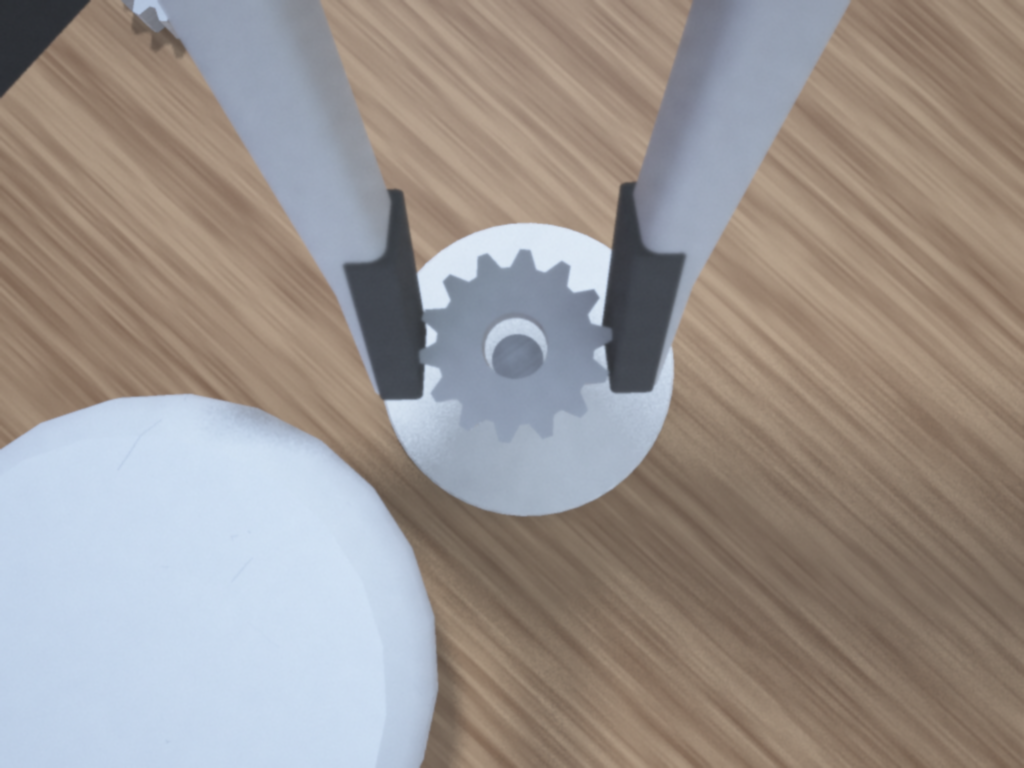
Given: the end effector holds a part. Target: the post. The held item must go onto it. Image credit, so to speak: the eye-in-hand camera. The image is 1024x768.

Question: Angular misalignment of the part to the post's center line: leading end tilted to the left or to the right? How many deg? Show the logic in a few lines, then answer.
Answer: Leading end at (515, 349)
10 mm back along its center line: (515, 345)
If it were straight, that would be at (515, 345)
The difference has a component of 0.0 px to the right
At about 4.99 px/mm, that's 0.0 / 4.99 = 0.0 mm
Its rear end leans asin(0.0 / 10) = 0° that way
Answer: 0 deg
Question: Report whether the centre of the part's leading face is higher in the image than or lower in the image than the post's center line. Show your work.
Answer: Leading end at (515, 349), post at (517, 359)
Gap along the axis ≈ 23.3 mm
Pushed straight on, it lands at (517, 355)
Its miss has a component of 4.0 px toward the top of the picture
Scale that way ≈ 4.05 px/mm
Offset = 4.0 / 4.05 = 1.0 mm
Answer: Higher
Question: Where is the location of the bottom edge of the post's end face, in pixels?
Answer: (517, 385)
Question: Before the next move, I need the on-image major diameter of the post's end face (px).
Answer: 52
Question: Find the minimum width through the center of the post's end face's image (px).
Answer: 51
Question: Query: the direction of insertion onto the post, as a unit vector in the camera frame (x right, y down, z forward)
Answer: [0.02, 0.02, 1.00]
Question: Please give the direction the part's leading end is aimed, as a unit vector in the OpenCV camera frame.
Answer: [0.02, 0.02, 1.00]
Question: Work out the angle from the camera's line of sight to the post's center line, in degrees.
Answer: 3
